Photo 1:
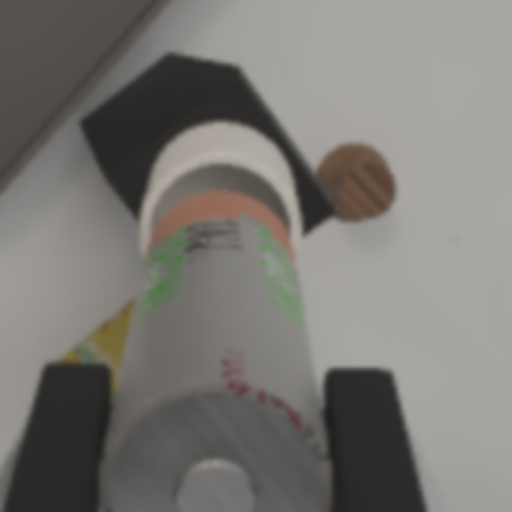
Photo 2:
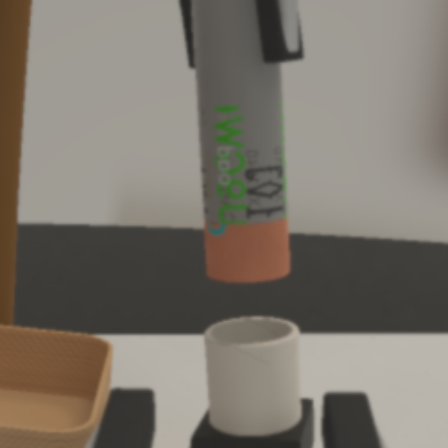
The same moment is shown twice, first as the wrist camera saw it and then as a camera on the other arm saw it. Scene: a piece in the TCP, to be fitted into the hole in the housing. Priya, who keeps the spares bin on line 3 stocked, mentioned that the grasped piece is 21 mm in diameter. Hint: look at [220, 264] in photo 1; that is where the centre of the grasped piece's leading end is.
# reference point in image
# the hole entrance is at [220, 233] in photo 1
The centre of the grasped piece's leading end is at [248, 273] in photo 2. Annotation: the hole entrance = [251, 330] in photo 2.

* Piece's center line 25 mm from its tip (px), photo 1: [219, 323]
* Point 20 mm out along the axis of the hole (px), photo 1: [219, 273]
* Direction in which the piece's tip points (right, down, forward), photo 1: [0.02, -0.33, 0.94]
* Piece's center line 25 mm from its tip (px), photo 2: [243, 175]
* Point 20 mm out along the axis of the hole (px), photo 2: [247, 255]
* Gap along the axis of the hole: 15.3 mm
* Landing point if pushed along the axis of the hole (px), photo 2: [251, 330]
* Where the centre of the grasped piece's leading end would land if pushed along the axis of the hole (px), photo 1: [220, 234]
